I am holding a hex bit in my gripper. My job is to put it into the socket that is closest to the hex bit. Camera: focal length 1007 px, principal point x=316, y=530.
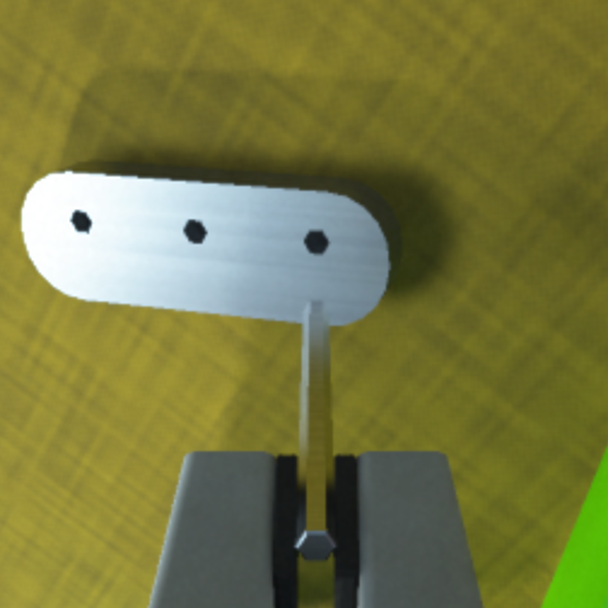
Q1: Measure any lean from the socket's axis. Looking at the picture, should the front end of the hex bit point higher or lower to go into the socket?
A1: higher
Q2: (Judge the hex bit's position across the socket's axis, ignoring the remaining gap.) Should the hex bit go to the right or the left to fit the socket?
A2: It should go to the left.
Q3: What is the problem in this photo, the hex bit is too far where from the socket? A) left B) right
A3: B
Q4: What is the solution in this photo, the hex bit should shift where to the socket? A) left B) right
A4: A
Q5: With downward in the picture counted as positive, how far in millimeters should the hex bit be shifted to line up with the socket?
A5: -4.9 mm
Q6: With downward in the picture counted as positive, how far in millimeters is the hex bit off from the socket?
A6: +4.9 mm
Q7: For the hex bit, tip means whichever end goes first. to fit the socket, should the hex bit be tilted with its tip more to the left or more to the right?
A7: right
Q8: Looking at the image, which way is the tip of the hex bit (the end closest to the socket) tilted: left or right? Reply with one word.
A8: left
